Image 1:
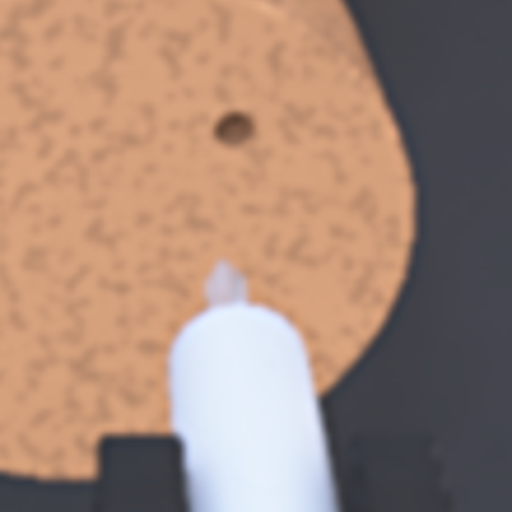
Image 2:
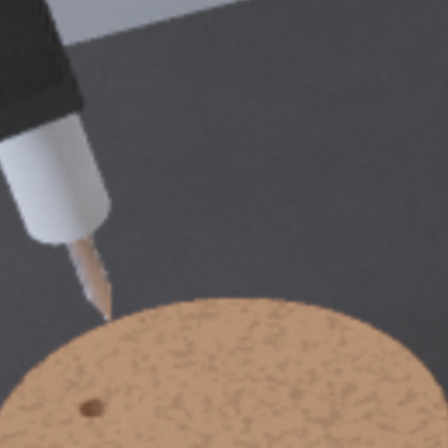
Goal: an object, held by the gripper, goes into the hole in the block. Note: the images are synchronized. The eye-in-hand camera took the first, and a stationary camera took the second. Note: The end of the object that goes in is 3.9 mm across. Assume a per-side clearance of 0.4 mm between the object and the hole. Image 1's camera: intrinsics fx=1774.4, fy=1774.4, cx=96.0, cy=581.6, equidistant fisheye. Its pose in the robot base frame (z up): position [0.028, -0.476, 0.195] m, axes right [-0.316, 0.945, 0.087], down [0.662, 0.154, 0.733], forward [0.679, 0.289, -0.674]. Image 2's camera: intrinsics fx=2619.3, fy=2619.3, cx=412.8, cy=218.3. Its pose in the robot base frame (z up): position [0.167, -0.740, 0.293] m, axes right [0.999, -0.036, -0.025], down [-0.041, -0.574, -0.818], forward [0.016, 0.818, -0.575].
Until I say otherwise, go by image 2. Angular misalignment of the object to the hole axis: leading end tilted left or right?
Right
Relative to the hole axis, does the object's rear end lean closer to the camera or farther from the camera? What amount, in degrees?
7.2 degrees closer
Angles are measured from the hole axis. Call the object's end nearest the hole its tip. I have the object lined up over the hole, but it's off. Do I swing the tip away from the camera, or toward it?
Toward the camera.
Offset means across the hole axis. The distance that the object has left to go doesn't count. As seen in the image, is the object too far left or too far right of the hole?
Too far right
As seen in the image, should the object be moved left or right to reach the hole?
Left
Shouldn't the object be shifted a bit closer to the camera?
No
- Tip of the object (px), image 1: (222, 261)
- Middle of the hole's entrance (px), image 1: (234, 129)
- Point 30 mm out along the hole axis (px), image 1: (278, 293)
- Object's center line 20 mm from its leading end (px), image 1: (235, 351)
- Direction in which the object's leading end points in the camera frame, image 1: [0.00, -0.58, 0.81]
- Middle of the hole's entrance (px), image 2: (93, 408)
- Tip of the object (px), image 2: (109, 319)
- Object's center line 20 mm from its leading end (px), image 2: (74, 228)
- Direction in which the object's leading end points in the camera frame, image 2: [0.19, 0.71, 0.68]
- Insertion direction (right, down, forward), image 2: [0.02, 0.82, 0.57]
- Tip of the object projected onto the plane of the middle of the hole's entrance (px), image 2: (121, 418)
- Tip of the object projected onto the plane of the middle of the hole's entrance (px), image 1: (197, 156)
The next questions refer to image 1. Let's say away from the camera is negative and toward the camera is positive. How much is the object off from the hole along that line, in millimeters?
-2.4 mm
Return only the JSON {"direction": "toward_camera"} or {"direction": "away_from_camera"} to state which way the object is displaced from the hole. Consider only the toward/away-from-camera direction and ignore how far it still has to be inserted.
{"direction": "away_from_camera"}
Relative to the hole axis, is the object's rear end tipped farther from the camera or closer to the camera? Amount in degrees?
12.8 degrees closer
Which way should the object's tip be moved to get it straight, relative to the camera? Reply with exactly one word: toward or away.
toward
